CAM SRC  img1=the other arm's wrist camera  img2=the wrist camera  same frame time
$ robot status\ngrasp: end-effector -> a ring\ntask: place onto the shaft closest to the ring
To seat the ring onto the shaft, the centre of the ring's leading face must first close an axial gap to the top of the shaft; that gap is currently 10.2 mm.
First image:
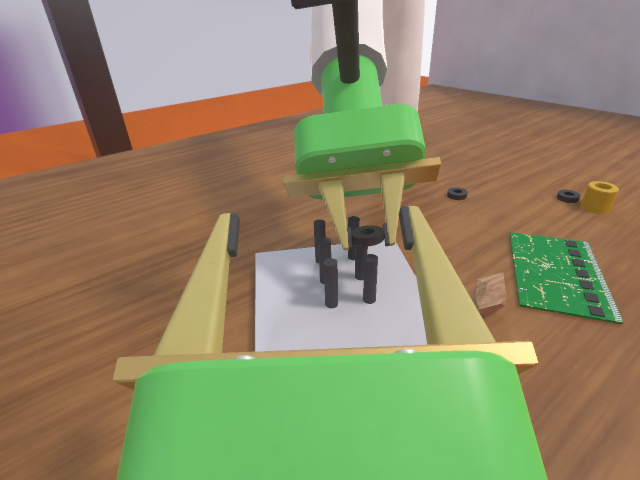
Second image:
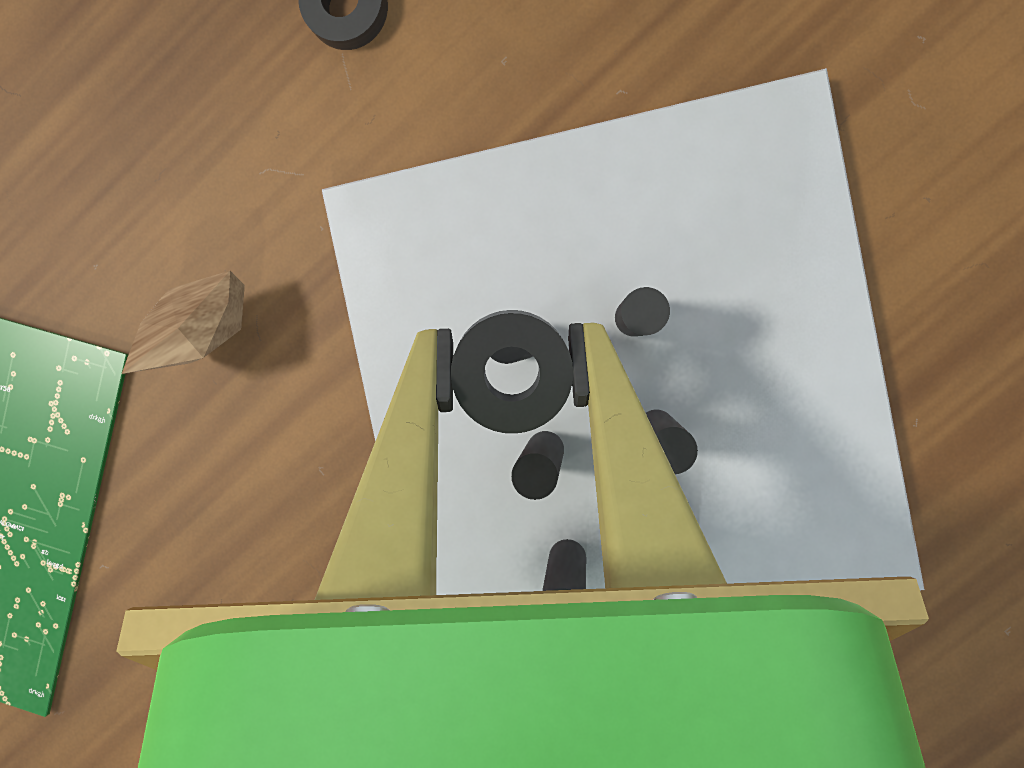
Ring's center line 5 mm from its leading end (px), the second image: (512, 373)
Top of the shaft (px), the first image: (371, 257)
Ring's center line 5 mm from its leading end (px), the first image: (367, 232)
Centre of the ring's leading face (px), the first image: (368, 239)
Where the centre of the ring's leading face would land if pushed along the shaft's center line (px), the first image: (367, 253)
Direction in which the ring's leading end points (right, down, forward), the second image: [-0.01, -0.19, 0.98]

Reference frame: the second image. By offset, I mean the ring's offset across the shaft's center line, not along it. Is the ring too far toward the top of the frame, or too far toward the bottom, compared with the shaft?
Too far toward the bottom
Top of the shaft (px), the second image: (506, 340)

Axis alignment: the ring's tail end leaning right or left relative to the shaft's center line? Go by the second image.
Right

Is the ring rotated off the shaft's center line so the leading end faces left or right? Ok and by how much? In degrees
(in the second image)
Left, 6°
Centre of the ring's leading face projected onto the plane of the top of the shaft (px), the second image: (517, 366)

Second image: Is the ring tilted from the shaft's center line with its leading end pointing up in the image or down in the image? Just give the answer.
Up

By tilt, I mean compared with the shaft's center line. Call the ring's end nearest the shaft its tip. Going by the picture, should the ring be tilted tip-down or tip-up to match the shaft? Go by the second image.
tip-down
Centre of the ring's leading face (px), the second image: (511, 368)
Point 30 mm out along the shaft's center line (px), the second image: (483, 340)
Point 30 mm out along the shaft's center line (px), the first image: (372, 215)

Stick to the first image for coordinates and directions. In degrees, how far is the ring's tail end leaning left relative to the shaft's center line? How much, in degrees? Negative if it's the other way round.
7
